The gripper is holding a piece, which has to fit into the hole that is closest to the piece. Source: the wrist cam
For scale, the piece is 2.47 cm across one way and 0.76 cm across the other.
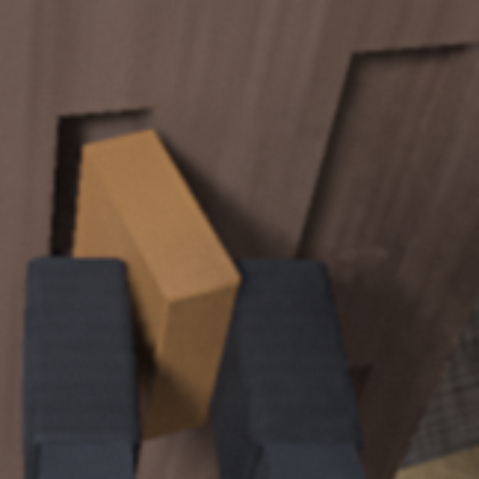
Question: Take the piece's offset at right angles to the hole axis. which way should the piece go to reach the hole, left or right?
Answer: left
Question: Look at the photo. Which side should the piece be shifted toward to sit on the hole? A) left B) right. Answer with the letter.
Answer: A
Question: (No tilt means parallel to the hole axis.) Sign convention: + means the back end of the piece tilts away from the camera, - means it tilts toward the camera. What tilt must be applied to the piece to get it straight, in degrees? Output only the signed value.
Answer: -3
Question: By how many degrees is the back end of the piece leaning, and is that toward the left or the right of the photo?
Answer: 11°, toward the right.
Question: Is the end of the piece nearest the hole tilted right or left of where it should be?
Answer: left
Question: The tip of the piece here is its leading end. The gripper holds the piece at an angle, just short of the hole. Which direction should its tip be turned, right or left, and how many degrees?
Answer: Right, 11 degrees
